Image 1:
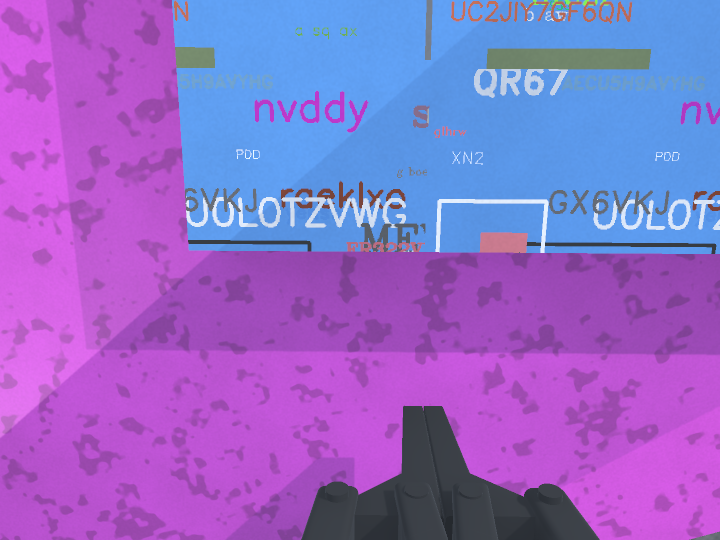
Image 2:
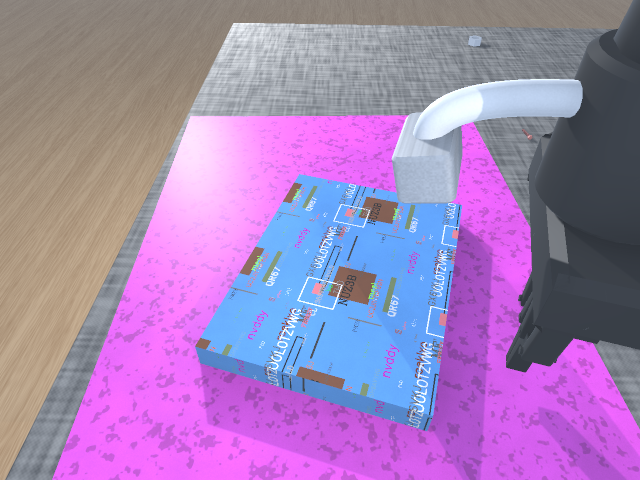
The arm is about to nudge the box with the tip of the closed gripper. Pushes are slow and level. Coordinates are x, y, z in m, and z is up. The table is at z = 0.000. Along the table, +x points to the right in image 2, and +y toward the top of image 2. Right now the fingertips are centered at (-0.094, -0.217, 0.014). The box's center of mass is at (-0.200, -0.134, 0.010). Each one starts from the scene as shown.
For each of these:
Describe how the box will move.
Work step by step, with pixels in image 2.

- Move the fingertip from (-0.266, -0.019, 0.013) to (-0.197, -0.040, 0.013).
Center of mass: (348, 273)
Path: (275, 184) to (346, 198)
Looking along the push, its line passes 0.089 m left of the center of mass.
Pushing on the left turns it clockwise.
Answer: It slides, and turns clockwise by about 20° (seen from above).

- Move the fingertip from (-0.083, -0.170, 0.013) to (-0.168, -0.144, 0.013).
Center of mass: (348, 273)
Path: (510, 308) to (390, 280)
The line of the push goes through the center of mass.
That leaves almost no lever to turn it.
Answer: It slides along with almost no turn.

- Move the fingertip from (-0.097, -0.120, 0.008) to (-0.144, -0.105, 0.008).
Center of mass: (348, 273)
Path: (473, 263) to (413, 250)
Looking along the push, its line passes 0.043 m right of the center of mass.
Pushing on the right turns it counterclockwise.
Answer: It slides, and turns counterclockwise by about 10° (seen from above).

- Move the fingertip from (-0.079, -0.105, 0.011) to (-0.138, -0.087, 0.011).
Center of mass: (348, 273)
Path: (491, 248) to (417, 233)
Looking along the push, its line passes 0.063 m right of the center of mass.
Pushing on the right turns it counterclockwise.
Answer: It slides, and turns counterclockwise by about 10° (seen from above).

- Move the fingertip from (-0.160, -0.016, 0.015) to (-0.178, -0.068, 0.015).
Center of mass: (348, 273)
Path: (383, 181) to (369, 215)
Looking along the push, its line passes 0.001 m right of the center of mass.
That leaves almost no lever to turn it.
Answer: It slides along with almost no turn.
